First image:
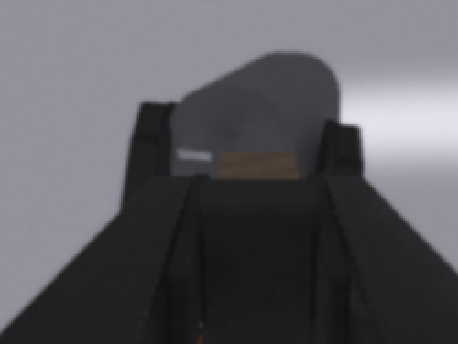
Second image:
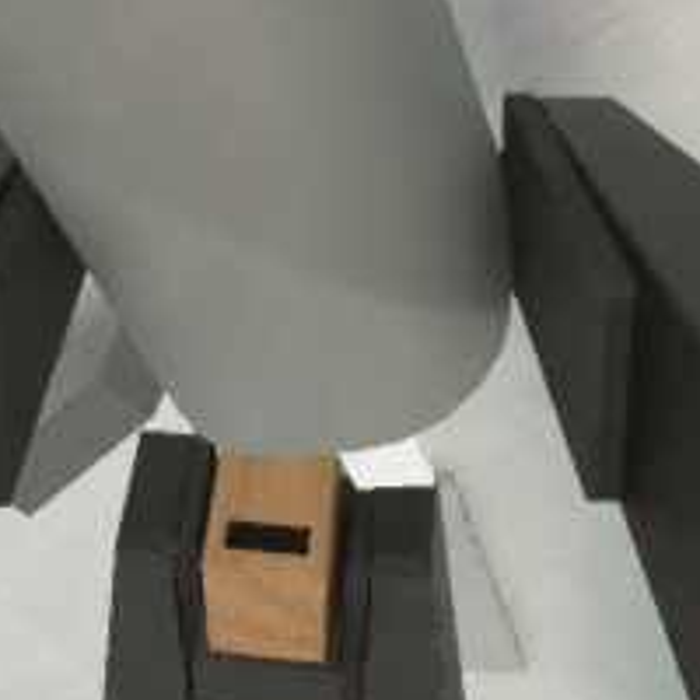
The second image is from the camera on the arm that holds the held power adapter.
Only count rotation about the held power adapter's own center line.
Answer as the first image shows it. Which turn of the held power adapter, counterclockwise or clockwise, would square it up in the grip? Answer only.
clockwise
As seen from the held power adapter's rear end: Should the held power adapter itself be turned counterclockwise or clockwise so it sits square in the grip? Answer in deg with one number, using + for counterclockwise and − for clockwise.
9
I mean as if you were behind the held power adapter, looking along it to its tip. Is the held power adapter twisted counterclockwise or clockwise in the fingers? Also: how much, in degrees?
9° clockwise
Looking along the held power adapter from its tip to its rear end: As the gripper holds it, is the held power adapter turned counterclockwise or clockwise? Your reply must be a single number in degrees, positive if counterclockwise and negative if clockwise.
9
